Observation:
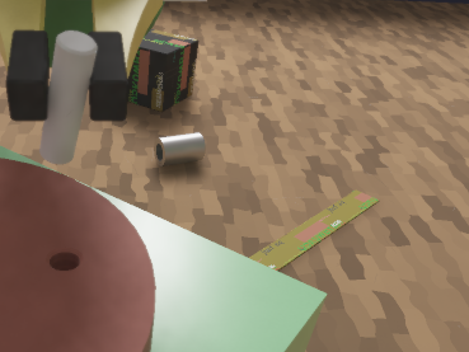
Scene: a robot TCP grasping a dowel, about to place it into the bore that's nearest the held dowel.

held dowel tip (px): [56, 154]
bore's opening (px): [64, 258]
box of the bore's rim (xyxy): [49, 249, 80, 268]
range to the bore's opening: 16.0 cm
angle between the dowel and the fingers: 92°
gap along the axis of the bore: 34.6 mm
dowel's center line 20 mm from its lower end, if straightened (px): [52, 76]
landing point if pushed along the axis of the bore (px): [62, 258]
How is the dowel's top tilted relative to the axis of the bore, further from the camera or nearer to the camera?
nearer
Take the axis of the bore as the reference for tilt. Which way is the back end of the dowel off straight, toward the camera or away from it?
Toward the camera, by 14°.
